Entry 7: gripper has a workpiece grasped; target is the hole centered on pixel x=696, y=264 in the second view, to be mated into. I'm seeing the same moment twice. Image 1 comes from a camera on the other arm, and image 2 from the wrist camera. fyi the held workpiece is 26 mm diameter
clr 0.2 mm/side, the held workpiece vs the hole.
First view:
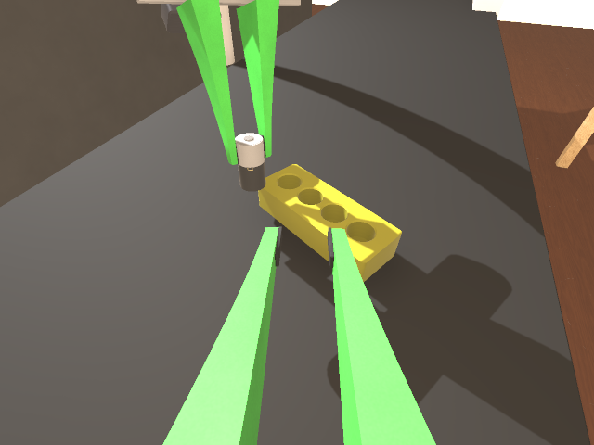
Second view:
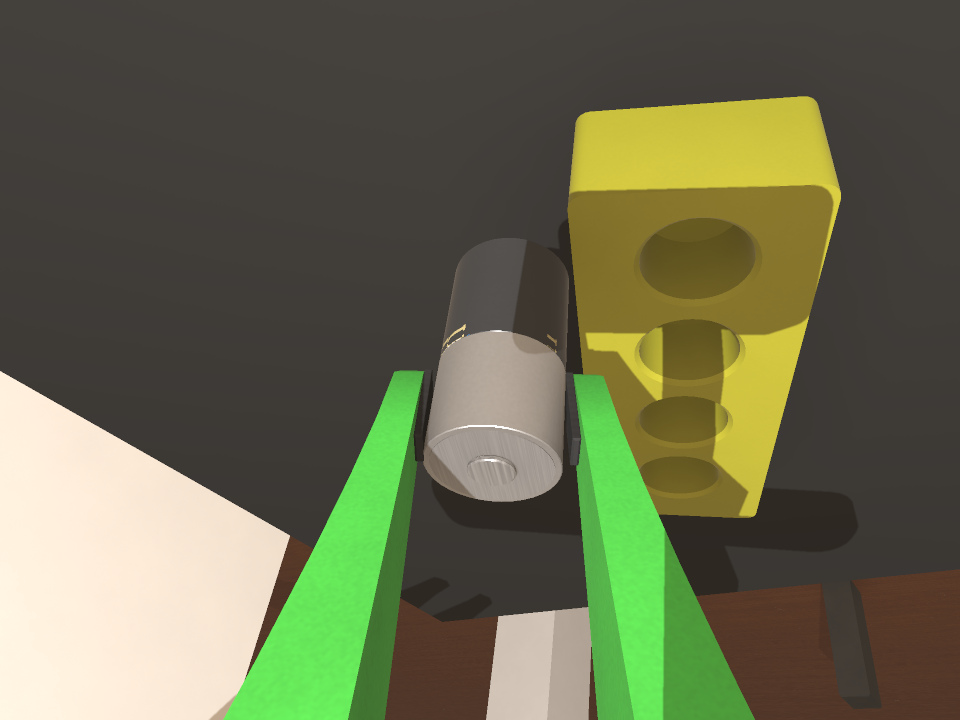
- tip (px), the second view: [511, 280]

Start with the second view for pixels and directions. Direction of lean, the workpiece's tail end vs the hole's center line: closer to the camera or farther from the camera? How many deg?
2° closer

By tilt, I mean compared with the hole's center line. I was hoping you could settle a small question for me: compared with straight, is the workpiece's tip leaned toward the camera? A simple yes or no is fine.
No
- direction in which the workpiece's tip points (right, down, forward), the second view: [0.10, -0.76, 0.64]

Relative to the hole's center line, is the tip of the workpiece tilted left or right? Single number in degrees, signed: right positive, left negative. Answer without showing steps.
-2

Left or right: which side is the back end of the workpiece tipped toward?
Right
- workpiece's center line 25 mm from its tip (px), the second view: [502, 364]
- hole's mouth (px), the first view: [289, 181]
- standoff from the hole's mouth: 12 mm
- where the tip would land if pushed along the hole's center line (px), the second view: [517, 244]
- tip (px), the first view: [253, 184]

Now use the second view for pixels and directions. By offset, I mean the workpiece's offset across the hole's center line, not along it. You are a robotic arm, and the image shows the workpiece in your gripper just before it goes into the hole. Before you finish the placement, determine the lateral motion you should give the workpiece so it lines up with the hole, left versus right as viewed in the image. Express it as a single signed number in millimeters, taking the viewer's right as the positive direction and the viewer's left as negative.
+42 mm

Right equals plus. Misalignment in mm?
-42 mm
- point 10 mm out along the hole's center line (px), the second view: [698, 295]
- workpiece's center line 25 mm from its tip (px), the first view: [251, 162]

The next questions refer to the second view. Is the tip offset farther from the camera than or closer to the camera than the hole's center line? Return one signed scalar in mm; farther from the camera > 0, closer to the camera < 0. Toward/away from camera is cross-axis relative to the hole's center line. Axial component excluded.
-5

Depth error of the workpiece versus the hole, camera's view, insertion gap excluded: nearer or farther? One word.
nearer
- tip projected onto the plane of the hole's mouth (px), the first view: [254, 193]
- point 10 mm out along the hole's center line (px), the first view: [289, 173]
